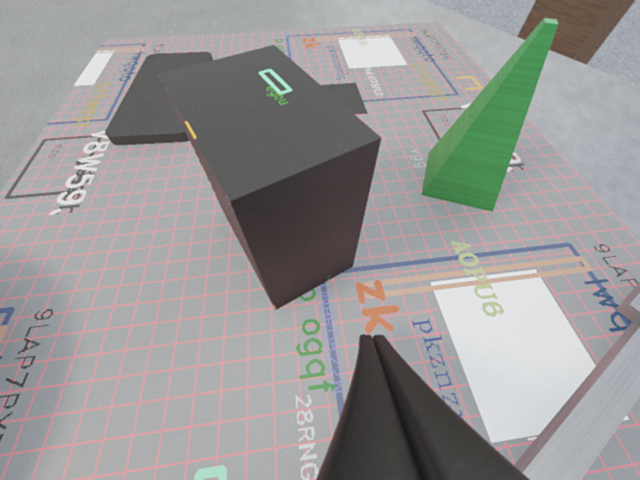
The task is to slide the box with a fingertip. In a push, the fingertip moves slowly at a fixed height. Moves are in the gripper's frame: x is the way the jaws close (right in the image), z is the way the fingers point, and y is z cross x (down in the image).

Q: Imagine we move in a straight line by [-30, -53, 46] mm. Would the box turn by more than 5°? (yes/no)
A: yes
